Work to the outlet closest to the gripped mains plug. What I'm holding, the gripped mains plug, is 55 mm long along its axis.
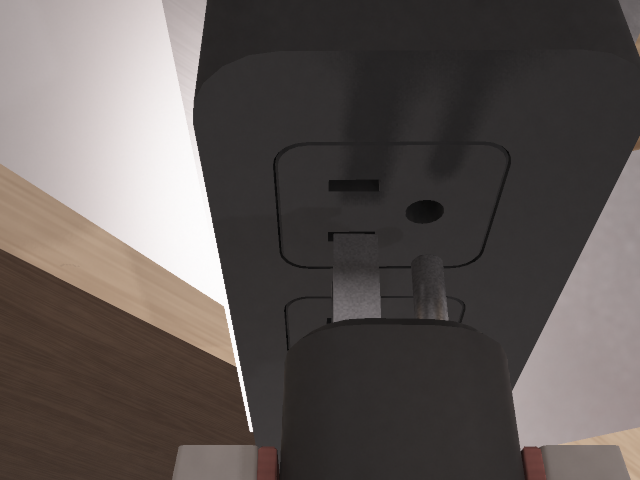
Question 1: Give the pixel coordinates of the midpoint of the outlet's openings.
[386, 212]
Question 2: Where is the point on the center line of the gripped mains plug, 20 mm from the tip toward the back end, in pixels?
[393, 383]
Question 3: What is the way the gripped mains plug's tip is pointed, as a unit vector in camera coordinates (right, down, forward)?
[0.02, -0.82, 0.58]
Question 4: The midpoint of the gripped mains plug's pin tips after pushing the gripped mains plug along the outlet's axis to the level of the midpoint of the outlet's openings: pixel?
[384, 222]
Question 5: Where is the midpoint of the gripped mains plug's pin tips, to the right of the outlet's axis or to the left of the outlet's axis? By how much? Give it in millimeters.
Left, 0.3 mm
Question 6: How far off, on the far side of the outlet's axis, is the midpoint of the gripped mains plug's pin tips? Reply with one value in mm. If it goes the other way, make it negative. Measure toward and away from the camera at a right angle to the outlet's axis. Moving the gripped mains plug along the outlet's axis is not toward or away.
2.5
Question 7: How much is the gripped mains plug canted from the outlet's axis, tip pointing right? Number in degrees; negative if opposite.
1
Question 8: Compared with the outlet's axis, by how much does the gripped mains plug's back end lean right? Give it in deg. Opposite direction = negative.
-1
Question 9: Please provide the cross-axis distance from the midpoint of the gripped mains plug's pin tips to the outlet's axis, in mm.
2.6 mm
